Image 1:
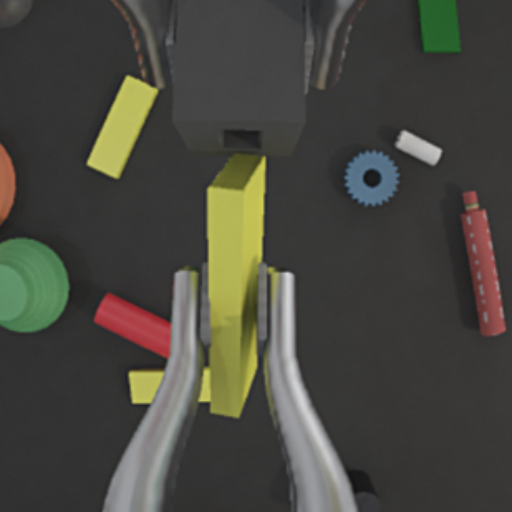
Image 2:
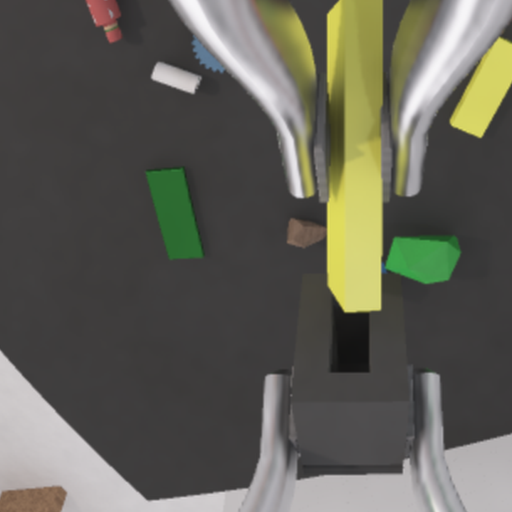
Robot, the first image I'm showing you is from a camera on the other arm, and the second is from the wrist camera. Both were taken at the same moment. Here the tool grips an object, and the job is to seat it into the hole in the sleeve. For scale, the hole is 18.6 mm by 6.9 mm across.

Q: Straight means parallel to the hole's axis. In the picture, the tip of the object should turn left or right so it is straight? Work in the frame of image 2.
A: right
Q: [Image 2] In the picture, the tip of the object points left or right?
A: left
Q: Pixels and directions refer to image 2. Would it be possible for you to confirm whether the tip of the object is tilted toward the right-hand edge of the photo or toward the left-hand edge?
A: It is tilted toward the left-hand edge.
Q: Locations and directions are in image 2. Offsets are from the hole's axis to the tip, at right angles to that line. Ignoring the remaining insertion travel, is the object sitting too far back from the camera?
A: Yes.
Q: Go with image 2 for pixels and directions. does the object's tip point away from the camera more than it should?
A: no
